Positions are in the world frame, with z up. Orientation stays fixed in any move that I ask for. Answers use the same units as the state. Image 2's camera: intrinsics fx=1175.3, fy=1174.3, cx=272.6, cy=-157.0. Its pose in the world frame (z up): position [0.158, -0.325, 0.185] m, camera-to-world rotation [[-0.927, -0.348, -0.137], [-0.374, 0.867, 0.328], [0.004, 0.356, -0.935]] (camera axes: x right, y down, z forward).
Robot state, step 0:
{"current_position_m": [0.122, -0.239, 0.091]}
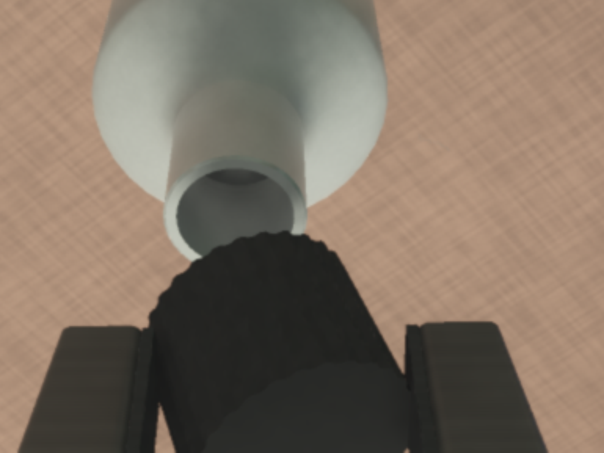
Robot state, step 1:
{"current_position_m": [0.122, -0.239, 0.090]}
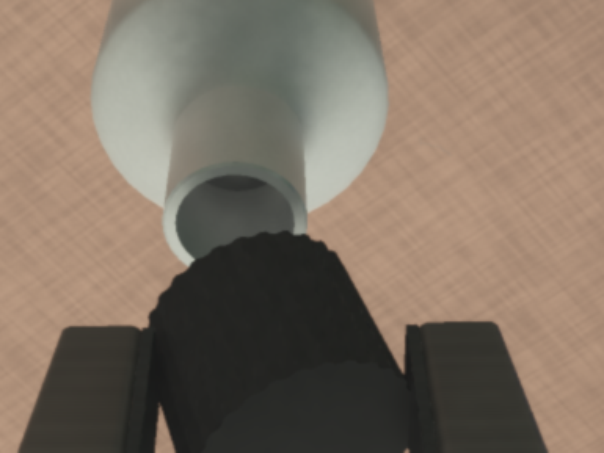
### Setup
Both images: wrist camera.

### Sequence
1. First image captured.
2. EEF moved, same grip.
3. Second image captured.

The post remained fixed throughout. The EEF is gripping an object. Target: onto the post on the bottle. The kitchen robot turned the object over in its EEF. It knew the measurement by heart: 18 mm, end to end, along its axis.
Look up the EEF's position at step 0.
[0.122, -0.239, 0.091]
